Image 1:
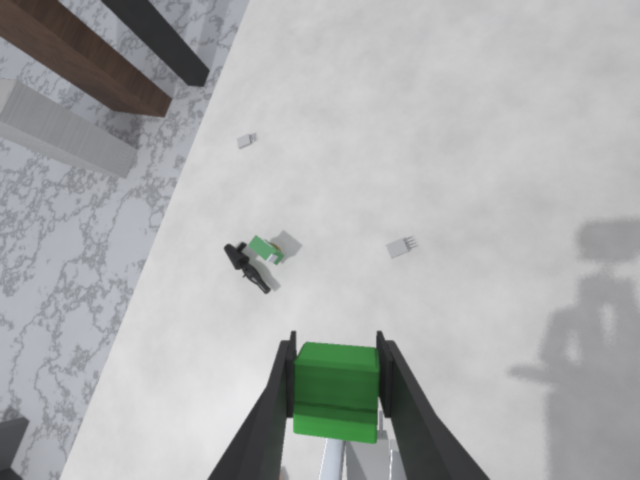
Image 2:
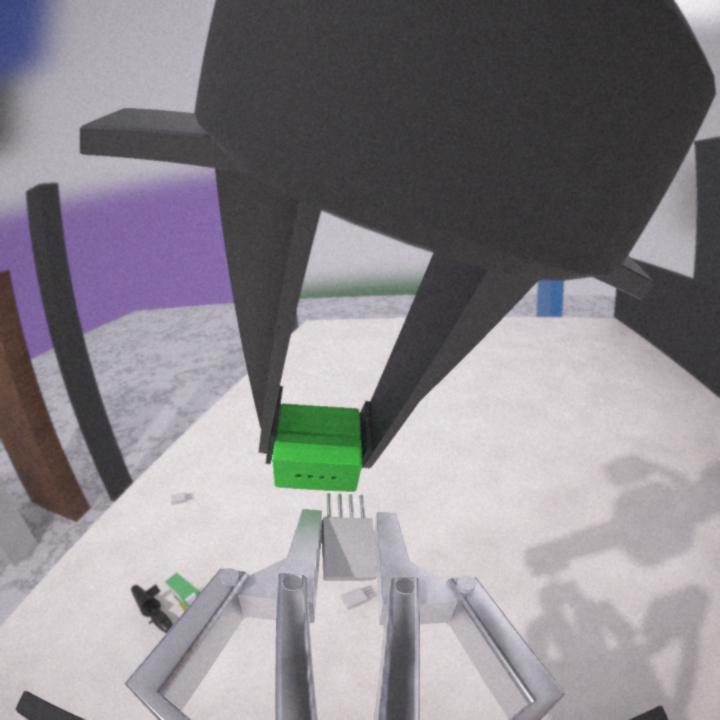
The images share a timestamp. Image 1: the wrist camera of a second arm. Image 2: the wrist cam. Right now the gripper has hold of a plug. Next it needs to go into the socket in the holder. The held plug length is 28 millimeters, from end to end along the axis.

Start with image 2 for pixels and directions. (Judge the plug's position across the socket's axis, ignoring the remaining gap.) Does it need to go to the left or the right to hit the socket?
left
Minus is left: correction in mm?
-8.8 mm
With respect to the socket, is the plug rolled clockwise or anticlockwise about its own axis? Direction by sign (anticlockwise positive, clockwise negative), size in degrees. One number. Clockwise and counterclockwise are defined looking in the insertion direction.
-7
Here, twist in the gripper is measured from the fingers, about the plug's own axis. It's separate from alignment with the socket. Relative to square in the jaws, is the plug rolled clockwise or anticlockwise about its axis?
Clockwise
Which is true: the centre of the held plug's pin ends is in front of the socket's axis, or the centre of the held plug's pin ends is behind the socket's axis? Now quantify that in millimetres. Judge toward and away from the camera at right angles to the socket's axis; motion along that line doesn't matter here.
8.8 mm behind
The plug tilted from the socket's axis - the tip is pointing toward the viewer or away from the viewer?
Toward
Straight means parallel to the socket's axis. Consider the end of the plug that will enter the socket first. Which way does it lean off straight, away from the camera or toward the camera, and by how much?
Toward the camera, 5°
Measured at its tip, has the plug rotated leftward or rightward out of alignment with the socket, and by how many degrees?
Leftward, 3°
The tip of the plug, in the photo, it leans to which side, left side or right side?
left
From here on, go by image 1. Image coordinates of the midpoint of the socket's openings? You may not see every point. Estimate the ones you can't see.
(336, 423)
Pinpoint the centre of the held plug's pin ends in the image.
(365, 412)
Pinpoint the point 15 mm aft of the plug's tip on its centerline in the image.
(366, 449)
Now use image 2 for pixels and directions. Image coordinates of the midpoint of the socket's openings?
(316, 477)
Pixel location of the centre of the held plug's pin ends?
(345, 494)
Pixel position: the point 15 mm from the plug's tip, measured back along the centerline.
(348, 538)
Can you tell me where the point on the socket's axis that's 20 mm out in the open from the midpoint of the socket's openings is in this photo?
(313, 537)
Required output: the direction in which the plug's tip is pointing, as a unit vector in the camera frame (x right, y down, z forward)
[-0.08, -0.68, 0.73]
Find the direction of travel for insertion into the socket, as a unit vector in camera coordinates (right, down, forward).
[-0.03, -0.62, 0.78]
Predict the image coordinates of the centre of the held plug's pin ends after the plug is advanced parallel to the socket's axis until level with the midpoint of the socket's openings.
(344, 493)
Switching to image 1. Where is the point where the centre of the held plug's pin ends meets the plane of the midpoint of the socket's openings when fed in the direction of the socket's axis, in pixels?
(365, 410)
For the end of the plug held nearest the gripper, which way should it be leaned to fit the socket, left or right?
left
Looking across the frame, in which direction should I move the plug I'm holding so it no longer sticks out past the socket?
To the left.
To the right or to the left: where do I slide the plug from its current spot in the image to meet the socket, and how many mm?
To the left, 9.6 mm
